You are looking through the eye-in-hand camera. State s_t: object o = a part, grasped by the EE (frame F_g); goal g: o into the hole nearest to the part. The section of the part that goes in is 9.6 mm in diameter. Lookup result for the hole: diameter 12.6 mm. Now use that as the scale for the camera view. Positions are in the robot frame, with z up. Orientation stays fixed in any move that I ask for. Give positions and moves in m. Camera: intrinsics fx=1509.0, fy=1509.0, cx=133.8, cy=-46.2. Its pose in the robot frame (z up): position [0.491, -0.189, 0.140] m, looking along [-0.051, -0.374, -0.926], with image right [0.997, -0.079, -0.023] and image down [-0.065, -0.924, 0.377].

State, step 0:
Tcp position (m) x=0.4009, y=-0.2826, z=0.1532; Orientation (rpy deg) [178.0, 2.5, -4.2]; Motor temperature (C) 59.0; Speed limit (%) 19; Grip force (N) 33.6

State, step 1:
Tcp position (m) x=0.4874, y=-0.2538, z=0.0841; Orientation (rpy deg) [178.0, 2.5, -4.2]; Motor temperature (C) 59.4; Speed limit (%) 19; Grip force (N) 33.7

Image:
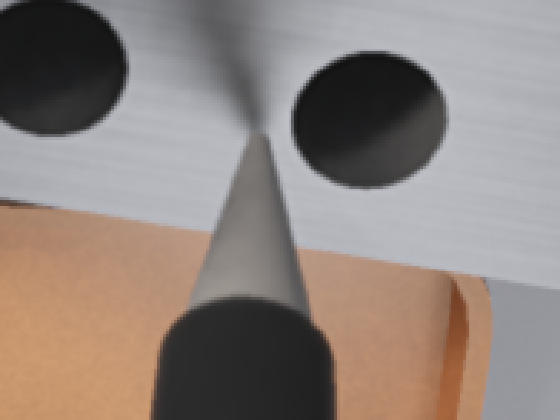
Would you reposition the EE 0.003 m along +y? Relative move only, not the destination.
x=0.0000, y=0.0030, z=0.0000
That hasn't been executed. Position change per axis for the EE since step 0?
x=0.0865, y=0.0288, z=-0.0691
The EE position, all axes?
x=0.4874, y=-0.2538, z=0.0841
